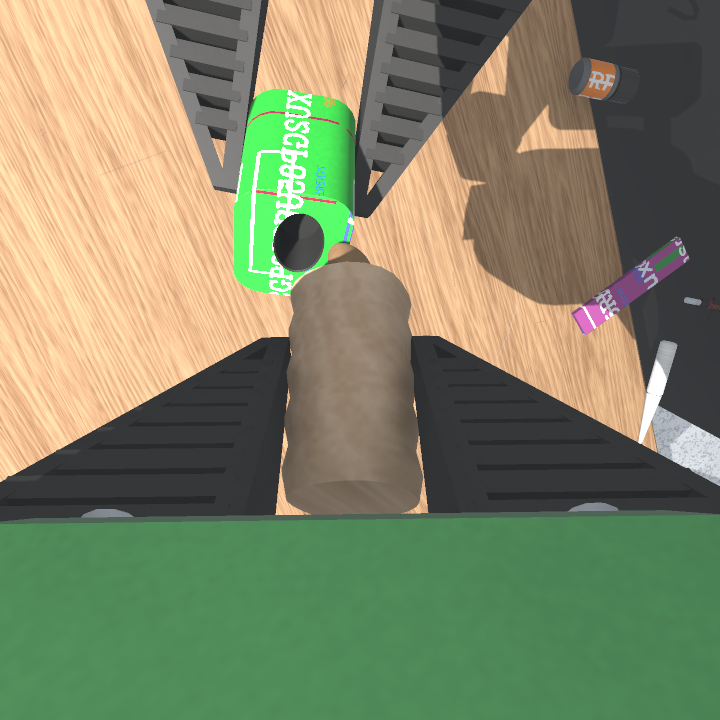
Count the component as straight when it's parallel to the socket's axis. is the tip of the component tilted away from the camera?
no
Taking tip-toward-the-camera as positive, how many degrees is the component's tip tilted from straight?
2 degrees
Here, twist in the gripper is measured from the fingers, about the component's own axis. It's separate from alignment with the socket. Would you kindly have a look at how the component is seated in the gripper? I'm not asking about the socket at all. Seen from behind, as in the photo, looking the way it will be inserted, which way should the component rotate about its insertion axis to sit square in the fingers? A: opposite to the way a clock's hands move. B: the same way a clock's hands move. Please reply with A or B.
B
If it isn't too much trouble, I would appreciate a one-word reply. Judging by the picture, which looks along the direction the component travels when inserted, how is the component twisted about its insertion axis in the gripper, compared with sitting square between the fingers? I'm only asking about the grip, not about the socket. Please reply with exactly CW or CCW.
CCW
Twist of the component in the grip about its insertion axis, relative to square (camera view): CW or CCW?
CCW
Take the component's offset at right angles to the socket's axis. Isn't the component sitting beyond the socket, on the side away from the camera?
Yes
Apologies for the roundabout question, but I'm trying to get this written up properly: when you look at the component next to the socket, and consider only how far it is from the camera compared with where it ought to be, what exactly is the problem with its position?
It's too far from the camera
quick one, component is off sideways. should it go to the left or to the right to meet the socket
to the left
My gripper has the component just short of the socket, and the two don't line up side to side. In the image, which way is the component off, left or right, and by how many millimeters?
Right, 10.1 mm
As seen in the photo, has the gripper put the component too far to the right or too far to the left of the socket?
It has put it too far to the right.
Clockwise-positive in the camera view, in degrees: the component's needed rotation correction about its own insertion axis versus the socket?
32°
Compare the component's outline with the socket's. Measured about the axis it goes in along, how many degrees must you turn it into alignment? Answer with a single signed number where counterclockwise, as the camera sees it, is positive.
-32 degrees
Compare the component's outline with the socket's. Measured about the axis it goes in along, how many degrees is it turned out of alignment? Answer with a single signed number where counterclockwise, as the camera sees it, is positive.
+32 degrees
